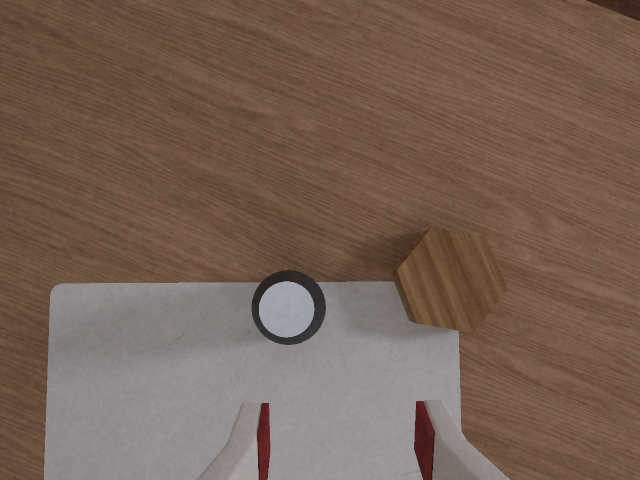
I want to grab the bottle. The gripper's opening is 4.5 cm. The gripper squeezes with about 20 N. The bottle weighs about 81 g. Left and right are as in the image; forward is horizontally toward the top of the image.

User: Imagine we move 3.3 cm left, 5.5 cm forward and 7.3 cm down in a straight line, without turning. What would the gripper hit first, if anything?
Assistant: Nothing
